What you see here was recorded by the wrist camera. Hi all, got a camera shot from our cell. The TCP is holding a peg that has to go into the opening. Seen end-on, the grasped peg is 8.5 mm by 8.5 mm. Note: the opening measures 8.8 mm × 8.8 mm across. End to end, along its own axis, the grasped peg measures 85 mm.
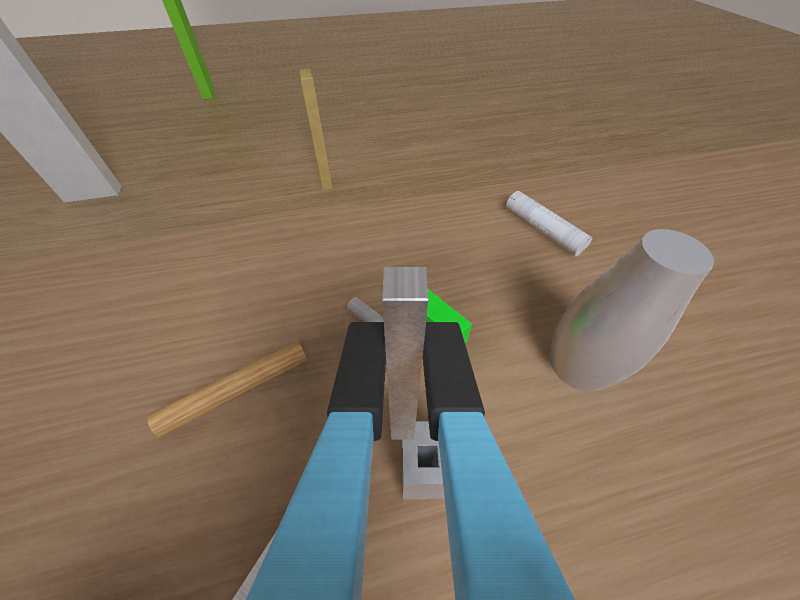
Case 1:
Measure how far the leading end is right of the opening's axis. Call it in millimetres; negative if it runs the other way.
-11

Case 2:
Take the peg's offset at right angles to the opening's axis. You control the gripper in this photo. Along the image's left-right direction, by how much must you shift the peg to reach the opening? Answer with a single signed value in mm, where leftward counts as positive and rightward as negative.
-11 mm

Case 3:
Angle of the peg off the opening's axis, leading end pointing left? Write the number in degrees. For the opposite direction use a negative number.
0

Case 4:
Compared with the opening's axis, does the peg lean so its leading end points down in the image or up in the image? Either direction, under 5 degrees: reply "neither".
neither

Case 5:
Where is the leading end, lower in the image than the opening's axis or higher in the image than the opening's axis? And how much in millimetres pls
Higher, 4 mm

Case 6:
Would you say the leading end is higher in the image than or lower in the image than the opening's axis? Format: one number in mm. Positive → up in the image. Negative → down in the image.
4
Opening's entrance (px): (427, 456)
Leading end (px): (402, 428)
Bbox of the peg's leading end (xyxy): [391, 417, 413, 439]
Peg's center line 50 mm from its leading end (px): (403, 368)
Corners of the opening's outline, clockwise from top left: (417, 445), (437, 445), (438, 466), (418, 467)

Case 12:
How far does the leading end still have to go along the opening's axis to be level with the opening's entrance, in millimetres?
Can't tell exactly from nearly end-on: probably 18 to 36 mm. A look from the side would settle it.
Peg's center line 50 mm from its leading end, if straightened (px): (403, 368)
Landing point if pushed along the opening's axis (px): (402, 447)
